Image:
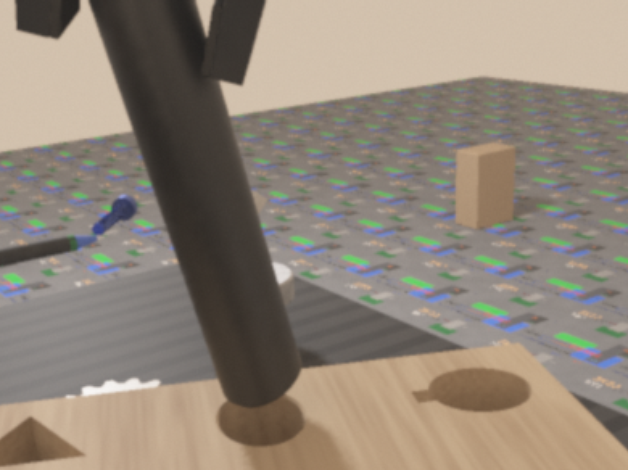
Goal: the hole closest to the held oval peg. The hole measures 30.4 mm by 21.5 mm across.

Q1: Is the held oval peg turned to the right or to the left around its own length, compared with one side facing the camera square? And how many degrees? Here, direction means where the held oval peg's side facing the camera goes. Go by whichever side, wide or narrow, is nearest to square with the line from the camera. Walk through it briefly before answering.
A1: Across its tip, its midline runs from (228, 386) to (297, 371)
Square to the camera, that would run from (228, 389) to (297, 368)
So it's rolled about 12° to the left
So: 12 degrees left
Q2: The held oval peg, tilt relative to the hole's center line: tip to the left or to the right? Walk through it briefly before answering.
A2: Tip at (263, 379)
50 mm back along its center line: (204, 192)
If it were straight, that would be at (247, 182)
The difference has a component of 43.9 px to the left
At about 4.38 px/mm, that's 43.9 / 4.38 = 10.0 mm
Its rear end leans asin(10.0 / 50) = 12° that way, so its tip points to the right
So: right
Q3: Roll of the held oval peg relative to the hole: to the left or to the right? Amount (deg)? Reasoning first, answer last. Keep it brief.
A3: Across its tip, its midline runs from (228, 386) to (297, 371)
Matched to the hole, that would run from (228, 390) to (297, 368)
So it's rolled about 13° to the left
So: 13 degrees left
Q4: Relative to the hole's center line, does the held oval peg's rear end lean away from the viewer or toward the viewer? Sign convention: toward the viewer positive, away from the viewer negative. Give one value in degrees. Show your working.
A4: If it were straight, the held oval peg would be seen about 66° from end-on
It's seen about 63° from end-on
Its rear end leans 66 - 63 = 3° toward the viewer, so its tip points away from the viewer
So: +3
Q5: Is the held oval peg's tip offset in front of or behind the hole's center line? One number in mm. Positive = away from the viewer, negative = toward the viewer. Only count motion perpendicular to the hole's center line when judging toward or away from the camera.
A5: +4.2
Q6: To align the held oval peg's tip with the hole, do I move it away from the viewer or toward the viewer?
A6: toward
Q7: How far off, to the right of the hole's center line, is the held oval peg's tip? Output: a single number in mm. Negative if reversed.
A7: +1.3
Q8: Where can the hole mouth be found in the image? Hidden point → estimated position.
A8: (261, 416)
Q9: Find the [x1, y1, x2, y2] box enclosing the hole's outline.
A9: [218, 391, 303, 445]
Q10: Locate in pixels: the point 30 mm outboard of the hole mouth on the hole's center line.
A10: (251, 305)
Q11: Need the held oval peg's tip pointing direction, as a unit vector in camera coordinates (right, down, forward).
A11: [0.23, 0.85, 0.48]
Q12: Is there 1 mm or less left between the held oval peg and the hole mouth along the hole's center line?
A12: no
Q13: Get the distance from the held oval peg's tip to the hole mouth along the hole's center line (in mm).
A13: 8.5
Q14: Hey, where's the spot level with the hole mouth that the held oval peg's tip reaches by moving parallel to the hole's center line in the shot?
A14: (265, 409)
